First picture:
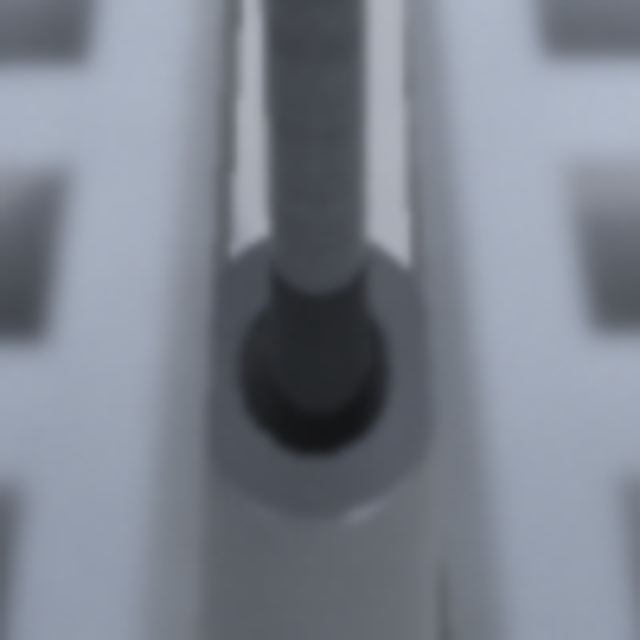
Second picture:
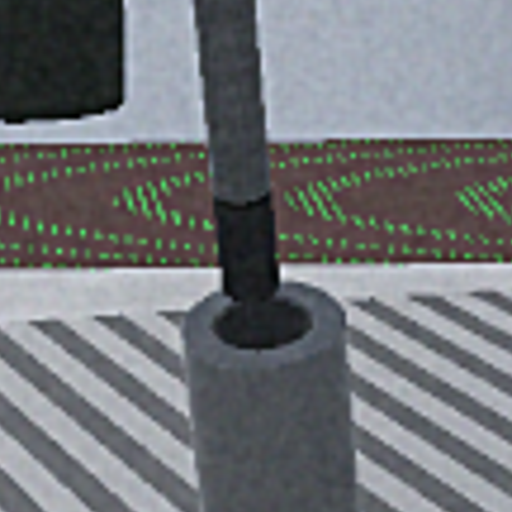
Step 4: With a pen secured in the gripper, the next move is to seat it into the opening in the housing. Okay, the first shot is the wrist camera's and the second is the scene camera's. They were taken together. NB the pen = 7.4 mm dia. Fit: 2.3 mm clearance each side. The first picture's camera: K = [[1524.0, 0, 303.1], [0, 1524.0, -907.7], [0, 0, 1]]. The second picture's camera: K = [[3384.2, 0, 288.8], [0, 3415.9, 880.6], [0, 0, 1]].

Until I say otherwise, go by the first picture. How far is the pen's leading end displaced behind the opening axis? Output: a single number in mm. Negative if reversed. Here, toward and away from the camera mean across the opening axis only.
-2.0
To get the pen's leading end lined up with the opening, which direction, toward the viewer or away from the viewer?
Away
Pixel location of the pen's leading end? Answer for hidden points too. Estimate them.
[319, 364]
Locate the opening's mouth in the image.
[314, 361]
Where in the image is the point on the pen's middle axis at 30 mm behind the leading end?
[316, 99]
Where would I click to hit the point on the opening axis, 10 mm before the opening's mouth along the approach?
[313, 281]
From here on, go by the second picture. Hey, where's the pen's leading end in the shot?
[251, 292]
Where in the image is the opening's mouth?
[262, 322]
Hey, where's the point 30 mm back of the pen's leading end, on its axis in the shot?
[231, 75]
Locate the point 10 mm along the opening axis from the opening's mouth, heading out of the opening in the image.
[256, 252]
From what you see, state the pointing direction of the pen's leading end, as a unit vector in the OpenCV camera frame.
[0.07, 0.75, 0.66]
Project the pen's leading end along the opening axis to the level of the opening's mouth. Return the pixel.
[253, 315]
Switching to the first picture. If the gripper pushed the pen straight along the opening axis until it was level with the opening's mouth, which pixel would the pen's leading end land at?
[319, 391]
